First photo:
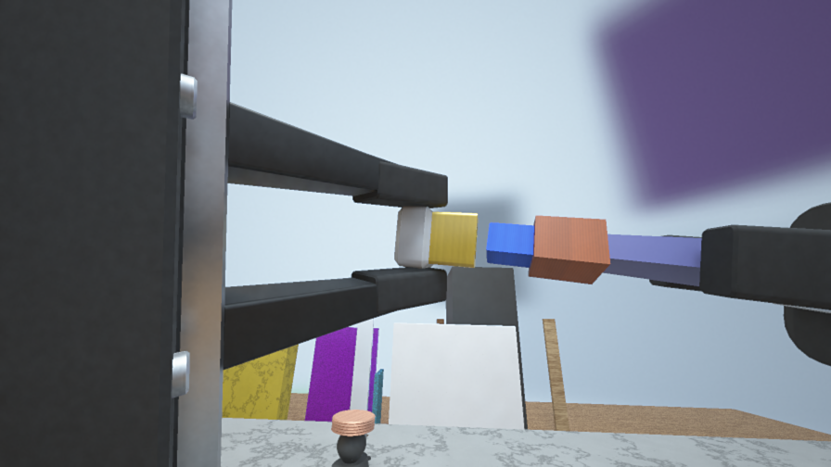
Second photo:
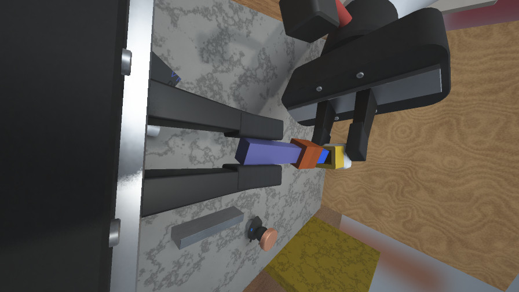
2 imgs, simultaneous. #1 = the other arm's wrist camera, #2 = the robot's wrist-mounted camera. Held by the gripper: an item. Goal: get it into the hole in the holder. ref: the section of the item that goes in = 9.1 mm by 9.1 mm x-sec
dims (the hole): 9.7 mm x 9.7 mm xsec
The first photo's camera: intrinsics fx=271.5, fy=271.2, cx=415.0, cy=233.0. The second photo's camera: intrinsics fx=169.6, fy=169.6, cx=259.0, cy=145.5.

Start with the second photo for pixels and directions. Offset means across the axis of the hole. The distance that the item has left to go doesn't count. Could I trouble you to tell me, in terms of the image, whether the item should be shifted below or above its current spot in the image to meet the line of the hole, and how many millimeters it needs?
Below, 2 mm
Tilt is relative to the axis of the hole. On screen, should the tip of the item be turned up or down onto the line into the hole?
up
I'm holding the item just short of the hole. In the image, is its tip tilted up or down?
Down
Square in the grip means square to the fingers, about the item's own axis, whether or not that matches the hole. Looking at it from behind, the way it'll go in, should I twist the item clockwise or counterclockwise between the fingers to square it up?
counterclockwise
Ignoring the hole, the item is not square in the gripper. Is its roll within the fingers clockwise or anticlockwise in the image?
Clockwise
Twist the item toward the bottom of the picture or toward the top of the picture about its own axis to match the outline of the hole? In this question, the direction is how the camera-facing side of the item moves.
up
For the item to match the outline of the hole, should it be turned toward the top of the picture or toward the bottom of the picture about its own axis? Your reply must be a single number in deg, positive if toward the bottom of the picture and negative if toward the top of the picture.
-24
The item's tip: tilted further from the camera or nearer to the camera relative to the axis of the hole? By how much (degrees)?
1° nearer
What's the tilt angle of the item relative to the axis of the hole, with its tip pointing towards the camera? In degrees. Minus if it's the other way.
+1
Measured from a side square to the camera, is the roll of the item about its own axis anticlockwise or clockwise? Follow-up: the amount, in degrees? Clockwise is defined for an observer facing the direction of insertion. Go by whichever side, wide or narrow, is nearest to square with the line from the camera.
24° clockwise
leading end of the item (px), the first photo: (488, 243)
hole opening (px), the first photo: (476, 241)
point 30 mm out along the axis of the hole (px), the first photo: (583, 249)
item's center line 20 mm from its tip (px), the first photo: (562, 250)
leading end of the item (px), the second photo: (321, 154)
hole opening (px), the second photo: (324, 157)
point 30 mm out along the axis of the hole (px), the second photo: (298, 160)
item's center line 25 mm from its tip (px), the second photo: (298, 153)
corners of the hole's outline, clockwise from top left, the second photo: (318, 150), (330, 150), (331, 164), (318, 163)
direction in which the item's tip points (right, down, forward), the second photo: [0.78, 0.05, 0.63]
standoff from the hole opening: 0.004 m
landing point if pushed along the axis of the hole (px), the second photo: (323, 154)
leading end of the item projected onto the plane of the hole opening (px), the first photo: (475, 242)
